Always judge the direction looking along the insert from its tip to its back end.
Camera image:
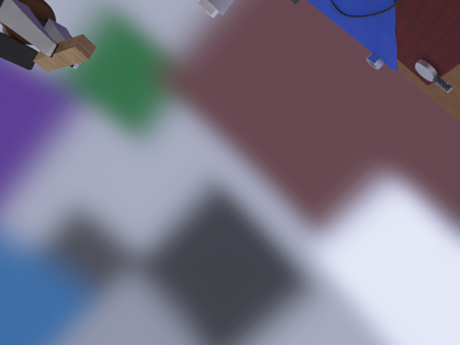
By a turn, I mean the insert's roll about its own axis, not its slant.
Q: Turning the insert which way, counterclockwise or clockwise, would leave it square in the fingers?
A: counterclockwise
